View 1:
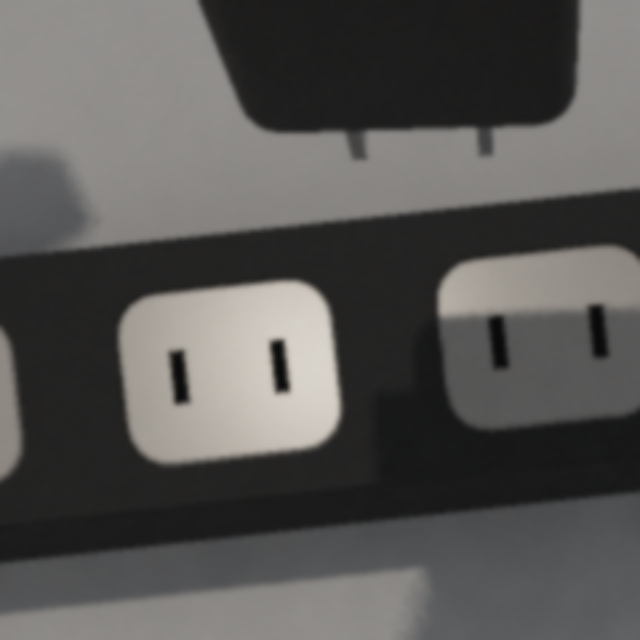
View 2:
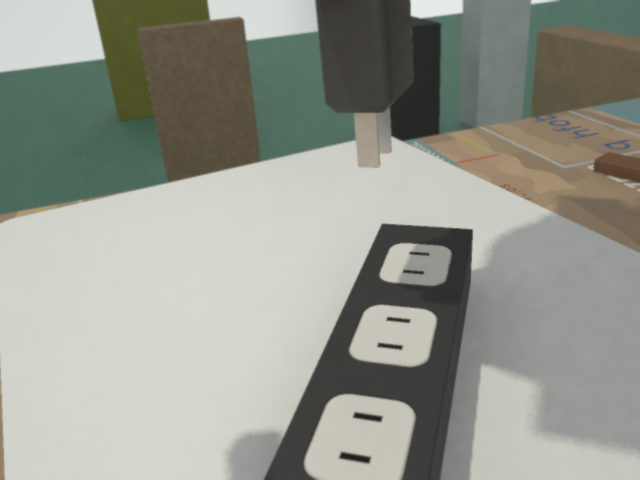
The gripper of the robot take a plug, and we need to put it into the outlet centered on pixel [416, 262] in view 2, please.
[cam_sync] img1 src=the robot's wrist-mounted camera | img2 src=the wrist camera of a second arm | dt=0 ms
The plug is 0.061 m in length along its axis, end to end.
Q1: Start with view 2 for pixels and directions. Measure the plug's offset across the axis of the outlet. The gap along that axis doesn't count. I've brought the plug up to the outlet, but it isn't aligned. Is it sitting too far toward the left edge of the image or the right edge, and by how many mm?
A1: The left edge, 12.3 mm

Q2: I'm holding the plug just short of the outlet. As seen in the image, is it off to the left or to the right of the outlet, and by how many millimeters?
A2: To the left, 12.3 mm

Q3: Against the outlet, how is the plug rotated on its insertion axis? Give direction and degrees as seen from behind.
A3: Clockwise 4°

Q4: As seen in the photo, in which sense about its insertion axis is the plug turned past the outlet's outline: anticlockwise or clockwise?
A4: clockwise

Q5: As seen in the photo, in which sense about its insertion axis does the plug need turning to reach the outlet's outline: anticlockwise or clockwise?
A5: anticlockwise

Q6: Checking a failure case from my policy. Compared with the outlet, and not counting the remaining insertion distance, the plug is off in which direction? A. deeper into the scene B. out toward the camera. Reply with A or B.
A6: B

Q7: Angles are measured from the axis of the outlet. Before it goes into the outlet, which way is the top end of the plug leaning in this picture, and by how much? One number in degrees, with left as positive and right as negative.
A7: 2°

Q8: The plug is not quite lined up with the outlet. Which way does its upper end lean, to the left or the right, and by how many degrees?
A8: To the left, 2°
